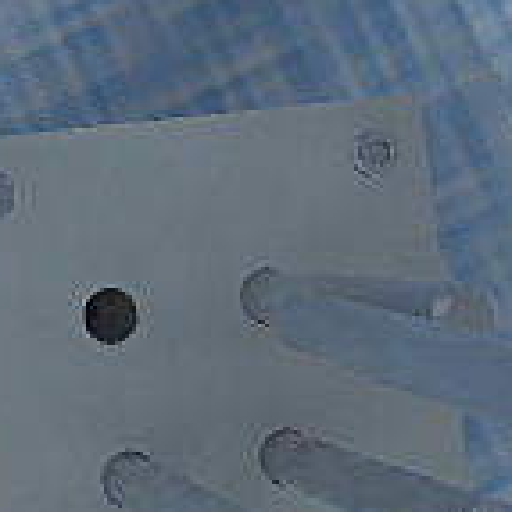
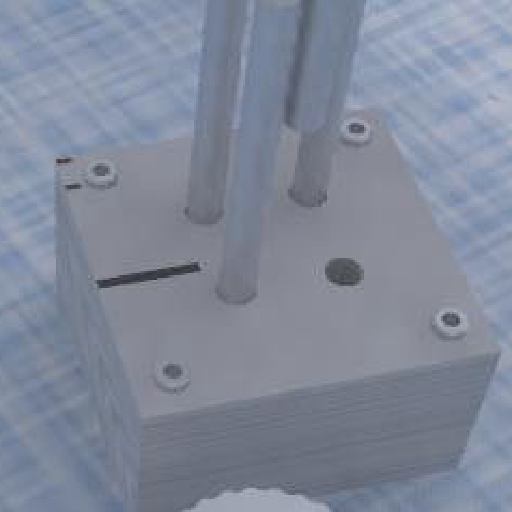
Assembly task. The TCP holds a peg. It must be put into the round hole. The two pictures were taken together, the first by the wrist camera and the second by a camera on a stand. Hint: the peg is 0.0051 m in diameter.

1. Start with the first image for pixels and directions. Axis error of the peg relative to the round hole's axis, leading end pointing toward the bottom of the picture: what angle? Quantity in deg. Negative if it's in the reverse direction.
-3

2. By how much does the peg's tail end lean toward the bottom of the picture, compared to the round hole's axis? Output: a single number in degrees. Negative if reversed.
+3

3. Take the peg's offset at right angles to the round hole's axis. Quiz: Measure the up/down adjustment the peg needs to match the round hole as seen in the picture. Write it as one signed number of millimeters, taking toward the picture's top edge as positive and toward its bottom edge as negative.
-0.7 mm

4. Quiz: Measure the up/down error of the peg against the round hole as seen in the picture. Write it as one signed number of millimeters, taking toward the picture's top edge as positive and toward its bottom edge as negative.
+0.7 mm

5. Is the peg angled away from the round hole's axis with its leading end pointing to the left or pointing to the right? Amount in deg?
Right, 1 degree

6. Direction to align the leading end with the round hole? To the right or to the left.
Left

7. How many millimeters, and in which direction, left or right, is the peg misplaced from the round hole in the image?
9.9 mm, right
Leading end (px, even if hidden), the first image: [301, 320]
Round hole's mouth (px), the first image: [110, 316]
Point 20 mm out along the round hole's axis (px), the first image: [161, 325]
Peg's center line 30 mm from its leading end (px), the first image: [444, 364]
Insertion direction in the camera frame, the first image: [-0.16, 0.09, 0.98]
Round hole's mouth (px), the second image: [344, 272]
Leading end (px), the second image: [302, 123]
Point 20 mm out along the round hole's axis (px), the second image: [370, 160]
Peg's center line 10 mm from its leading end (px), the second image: [315, 52]
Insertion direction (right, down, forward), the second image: [-0.02, 0.53, 0.85]
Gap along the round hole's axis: 27.3 mm
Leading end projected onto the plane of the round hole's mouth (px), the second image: [274, 281]
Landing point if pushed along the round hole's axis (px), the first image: [211, 308]
